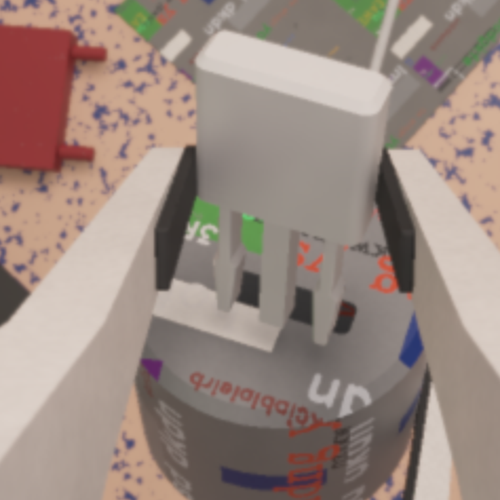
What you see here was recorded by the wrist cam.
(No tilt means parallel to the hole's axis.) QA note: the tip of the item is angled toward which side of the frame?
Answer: Left
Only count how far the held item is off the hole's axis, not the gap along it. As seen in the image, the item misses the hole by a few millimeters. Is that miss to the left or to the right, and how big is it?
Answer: To the left, 2.0 mm
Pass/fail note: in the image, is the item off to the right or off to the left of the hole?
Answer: Off to the left
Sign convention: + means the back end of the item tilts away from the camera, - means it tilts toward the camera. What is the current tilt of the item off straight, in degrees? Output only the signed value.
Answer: +7
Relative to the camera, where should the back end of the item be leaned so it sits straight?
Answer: Toward the camera
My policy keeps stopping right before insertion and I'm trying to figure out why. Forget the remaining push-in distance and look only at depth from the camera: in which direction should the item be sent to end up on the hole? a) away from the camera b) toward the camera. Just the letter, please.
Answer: a
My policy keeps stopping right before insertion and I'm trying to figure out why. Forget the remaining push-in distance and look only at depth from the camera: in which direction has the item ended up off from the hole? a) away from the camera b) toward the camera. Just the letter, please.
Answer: b
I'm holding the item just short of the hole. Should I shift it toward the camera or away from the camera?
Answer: I should shift it away from the camera.
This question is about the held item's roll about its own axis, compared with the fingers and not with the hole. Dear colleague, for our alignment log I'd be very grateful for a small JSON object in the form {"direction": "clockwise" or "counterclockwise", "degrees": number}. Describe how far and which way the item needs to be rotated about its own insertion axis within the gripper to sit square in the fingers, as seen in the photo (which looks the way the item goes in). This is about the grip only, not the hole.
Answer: {"direction": "counterclockwise", "degrees": 21}
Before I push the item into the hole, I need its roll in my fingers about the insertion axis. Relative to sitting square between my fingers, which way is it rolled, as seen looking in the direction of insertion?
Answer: Clockwise
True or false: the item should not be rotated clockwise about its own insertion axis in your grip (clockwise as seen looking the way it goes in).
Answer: True
